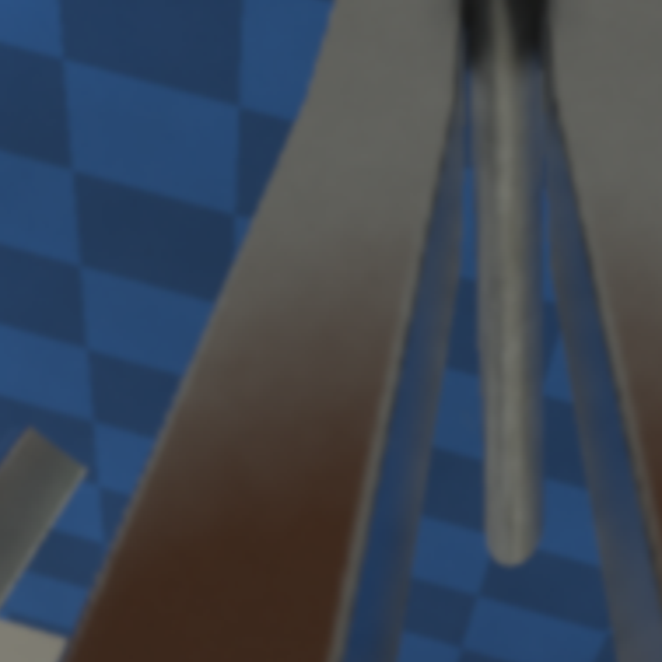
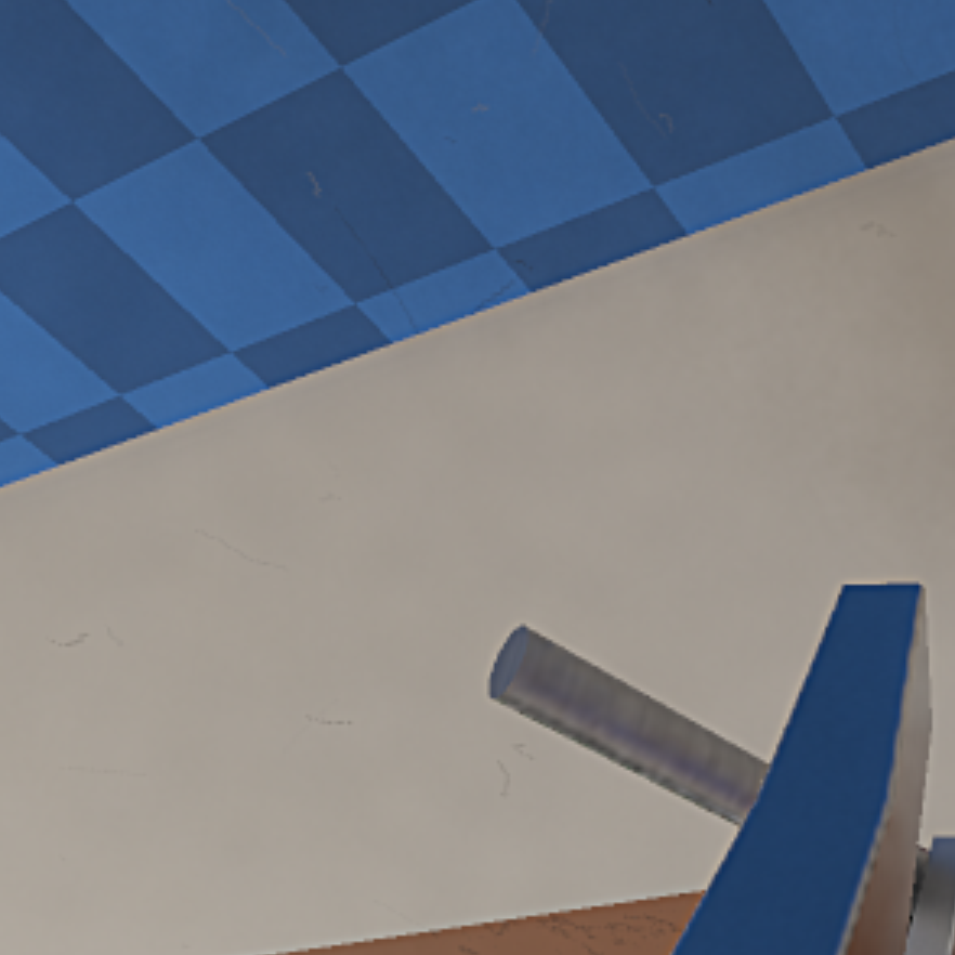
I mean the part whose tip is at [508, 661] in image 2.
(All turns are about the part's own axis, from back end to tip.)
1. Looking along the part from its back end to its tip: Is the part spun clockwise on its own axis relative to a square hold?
yes
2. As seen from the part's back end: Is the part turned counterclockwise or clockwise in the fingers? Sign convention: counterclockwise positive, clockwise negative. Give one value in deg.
-13
